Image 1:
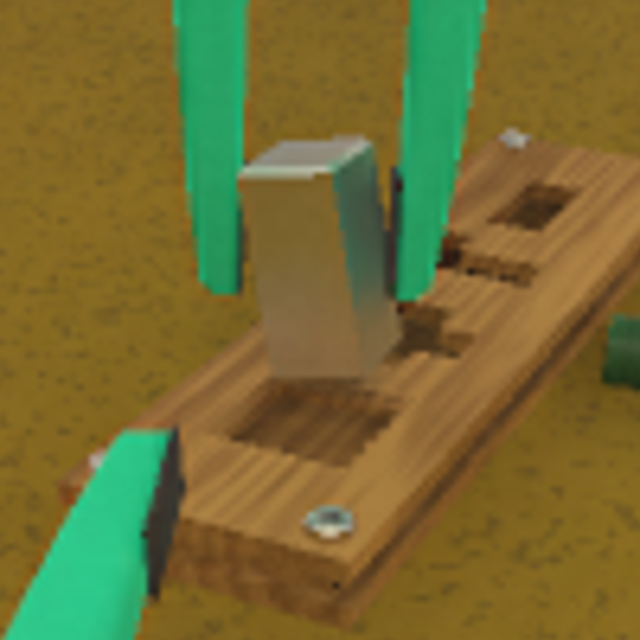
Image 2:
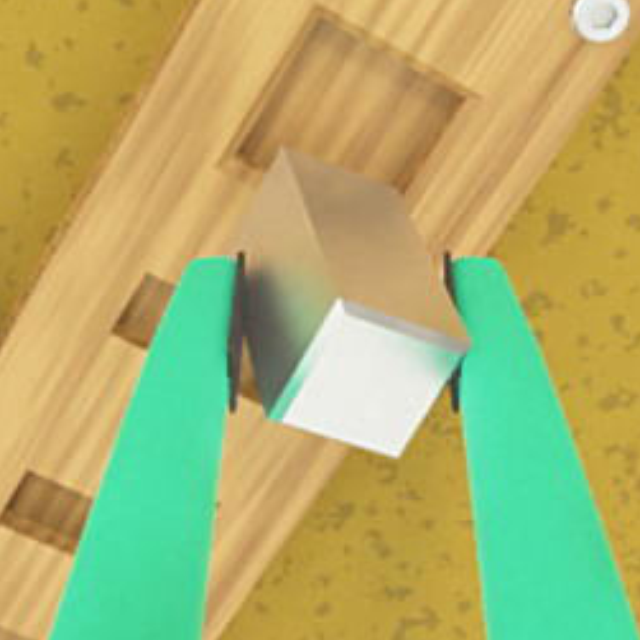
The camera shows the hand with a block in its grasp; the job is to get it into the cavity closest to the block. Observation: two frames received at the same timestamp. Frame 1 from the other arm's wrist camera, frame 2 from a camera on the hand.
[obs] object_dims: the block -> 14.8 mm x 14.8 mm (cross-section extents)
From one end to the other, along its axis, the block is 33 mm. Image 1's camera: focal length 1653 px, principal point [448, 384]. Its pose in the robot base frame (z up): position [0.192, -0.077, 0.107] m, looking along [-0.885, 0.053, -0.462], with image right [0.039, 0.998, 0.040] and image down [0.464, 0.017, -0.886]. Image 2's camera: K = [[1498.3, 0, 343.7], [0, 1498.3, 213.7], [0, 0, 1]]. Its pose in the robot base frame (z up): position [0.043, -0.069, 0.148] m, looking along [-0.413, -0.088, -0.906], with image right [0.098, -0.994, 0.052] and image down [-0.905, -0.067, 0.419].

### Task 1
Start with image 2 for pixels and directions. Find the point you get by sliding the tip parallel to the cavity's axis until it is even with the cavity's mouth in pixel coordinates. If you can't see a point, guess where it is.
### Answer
[307, 201]

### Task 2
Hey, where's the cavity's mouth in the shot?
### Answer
[350, 133]

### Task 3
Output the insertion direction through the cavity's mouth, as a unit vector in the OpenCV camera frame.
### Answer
[-0.05, -0.42, 0.91]

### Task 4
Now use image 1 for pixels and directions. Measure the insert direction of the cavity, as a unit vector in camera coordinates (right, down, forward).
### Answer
[-0.04, 0.89, 0.46]

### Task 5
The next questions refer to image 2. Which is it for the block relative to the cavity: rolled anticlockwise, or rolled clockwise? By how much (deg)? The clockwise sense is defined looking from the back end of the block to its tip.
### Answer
Anticlockwise, 3.1 degrees

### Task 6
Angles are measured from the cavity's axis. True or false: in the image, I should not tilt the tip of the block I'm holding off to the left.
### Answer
True

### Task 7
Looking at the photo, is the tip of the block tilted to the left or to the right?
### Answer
To the left.

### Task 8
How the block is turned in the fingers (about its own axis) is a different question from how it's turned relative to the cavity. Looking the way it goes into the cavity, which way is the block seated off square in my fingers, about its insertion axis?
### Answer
Clockwise

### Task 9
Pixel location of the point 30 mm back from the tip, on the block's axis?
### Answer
[366, 372]

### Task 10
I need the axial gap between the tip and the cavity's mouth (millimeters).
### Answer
4.1 mm

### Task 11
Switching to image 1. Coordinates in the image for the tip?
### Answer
[339, 363]

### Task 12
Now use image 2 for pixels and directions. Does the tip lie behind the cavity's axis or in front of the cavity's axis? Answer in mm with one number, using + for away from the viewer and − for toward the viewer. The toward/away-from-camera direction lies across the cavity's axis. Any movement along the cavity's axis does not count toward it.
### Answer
7.8

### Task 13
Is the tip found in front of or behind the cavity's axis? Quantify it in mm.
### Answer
Behind, 7.8 mm

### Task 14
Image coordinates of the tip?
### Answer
[308, 216]

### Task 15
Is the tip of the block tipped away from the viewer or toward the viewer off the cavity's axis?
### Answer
Toward

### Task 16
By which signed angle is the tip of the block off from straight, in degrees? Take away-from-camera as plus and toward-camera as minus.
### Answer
-6.3°

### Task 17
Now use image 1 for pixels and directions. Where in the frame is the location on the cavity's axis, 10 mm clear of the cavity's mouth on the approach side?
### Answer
[309, 354]

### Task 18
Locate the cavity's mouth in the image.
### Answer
[309, 416]

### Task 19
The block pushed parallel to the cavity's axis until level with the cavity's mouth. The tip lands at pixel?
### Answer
[338, 388]

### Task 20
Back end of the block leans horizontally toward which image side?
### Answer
Left

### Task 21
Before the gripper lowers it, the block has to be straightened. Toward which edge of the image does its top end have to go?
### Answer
Right
